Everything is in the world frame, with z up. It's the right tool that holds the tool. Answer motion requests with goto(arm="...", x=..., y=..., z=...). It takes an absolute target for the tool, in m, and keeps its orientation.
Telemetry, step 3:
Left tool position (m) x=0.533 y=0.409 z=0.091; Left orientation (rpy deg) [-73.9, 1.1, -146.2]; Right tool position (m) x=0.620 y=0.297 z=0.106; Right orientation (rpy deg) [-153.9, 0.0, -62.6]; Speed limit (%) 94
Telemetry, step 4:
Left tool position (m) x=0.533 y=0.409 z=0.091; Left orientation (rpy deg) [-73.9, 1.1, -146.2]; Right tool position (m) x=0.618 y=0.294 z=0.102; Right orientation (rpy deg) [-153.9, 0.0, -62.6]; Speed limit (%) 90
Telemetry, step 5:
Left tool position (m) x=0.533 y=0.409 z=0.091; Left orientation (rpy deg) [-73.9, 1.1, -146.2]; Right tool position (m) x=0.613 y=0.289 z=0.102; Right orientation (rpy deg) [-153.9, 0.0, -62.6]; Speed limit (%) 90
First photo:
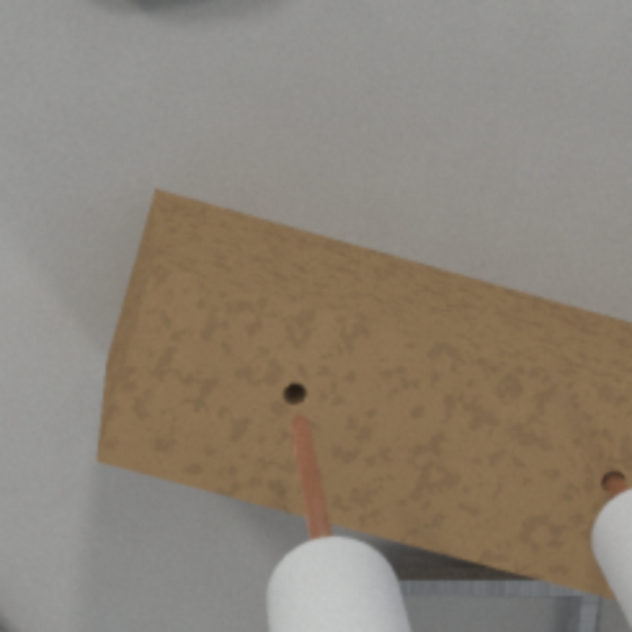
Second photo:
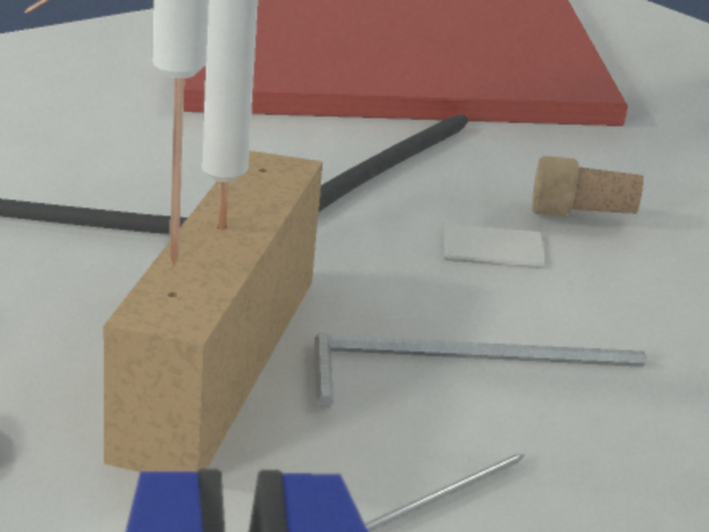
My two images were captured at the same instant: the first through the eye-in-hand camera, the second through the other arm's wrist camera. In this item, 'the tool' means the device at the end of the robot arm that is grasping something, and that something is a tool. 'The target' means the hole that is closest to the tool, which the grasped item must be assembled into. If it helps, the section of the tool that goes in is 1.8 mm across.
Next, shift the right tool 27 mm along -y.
goto(arm="right", x=0.613, y=0.262, z=0.102)

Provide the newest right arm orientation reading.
[-153.9, 0.0, -62.6]

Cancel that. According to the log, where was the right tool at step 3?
x=0.620 y=0.297 z=0.106

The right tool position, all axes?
x=0.613 y=0.289 z=0.102

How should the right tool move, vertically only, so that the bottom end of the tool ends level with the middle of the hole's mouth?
goto(arm="right", x=0.613, y=0.289, z=0.096)
